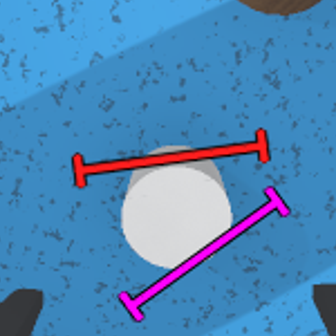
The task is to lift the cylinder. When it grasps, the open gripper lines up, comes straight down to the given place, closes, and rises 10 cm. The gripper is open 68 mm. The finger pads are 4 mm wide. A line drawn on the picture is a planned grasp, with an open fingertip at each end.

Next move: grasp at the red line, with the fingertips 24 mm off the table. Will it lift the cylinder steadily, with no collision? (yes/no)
no
